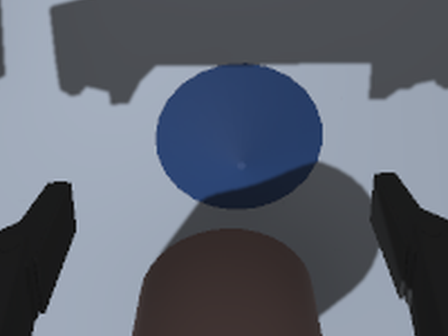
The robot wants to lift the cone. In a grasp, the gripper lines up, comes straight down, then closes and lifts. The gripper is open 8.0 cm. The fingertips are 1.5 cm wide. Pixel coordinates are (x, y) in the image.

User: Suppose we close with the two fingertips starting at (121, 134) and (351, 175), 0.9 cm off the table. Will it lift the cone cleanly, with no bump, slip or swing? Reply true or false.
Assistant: false
